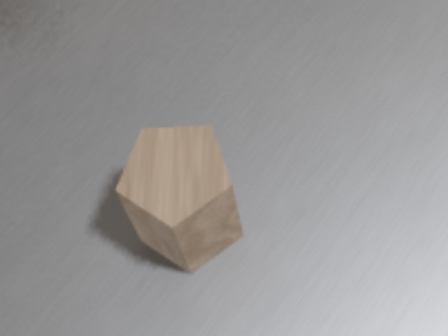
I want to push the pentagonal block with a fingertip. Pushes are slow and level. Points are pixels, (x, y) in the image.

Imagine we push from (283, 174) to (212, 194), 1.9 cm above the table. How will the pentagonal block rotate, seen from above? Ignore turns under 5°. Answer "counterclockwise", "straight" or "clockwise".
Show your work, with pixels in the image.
In the image, it goes mostly left.
The center of mass is at (184, 198). Projected to the push's height, it's at (185, 202).
The push's line passes through the center of mass.
Pushing left, through the center of mass, slides it with almost no turn.
Answer: straight
